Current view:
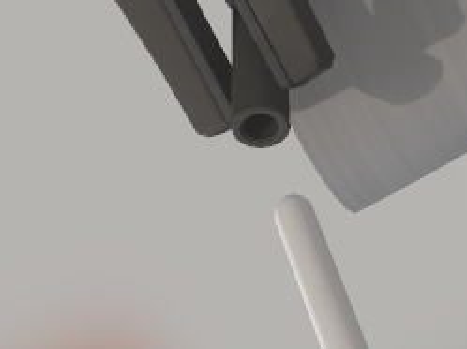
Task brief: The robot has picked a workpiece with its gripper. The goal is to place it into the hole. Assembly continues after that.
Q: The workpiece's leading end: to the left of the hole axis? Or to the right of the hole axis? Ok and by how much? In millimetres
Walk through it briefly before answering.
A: Tip at (288, 200), hole at (260, 129)
Gap along the axis ≈ 25.0 mm
Pushed straight in, it lands at (284, 87)
Its miss has a component of 24.9 px right
Scale that way ≈ 5.97 px/mm
Offset = 24.9 / 5.97 = 4.2 mm
So: right, 4.2 mm
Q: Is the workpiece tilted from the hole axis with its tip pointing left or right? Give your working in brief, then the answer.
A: Tip at (288, 200)
20 mm back along its center line: (326, 300)
If it were straight, that would be at (293, 306)
The difference has a component of 33.7 px right
At about 7.08 px/mm, that's 33.7 / 7.08 = 4.8 mm
Its back end leans asin(4.8 / 20) = 14° that way, so its tip points left
So: left
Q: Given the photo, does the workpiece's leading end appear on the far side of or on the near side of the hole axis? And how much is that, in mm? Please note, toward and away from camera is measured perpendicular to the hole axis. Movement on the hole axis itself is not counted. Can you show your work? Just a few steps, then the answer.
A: Tip at (288, 200), hole at (260, 129)
Gap along the axis ≈ 25.0 mm
Pushed straight in, it lands at (284, 87)
Its miss has a component of 41.3 px to the near side
Scale that way ≈ 4.27 px/mm
Offset = 41.3 / 4.27 = 9.7 mm
So: near side, 9.7 mm
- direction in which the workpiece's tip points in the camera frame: [-0.32, -0.70, 0.64]
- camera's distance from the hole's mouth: 21.5 cm
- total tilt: 14 degrees
